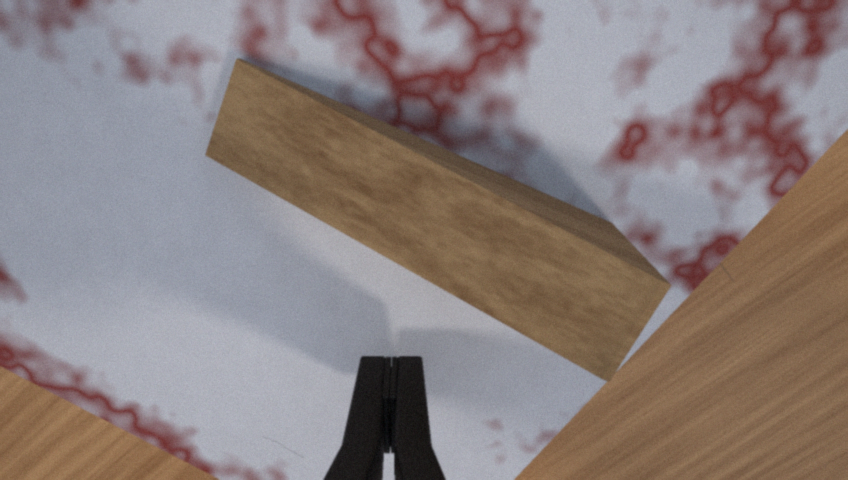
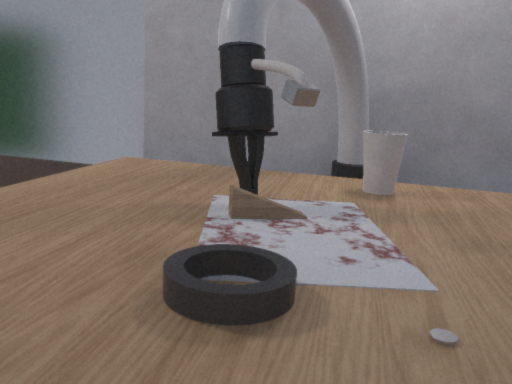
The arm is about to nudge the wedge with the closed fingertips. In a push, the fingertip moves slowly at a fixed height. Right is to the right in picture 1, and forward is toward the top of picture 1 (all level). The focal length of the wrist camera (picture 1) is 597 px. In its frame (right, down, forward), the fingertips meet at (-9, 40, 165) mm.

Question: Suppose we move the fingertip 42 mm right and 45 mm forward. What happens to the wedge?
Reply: It slides, and turns counterclockwise by about 30° (seen from above).

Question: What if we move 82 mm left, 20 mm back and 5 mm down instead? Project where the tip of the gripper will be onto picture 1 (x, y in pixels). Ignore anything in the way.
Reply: (115, 433)

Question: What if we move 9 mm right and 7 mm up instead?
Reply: (426, 400)
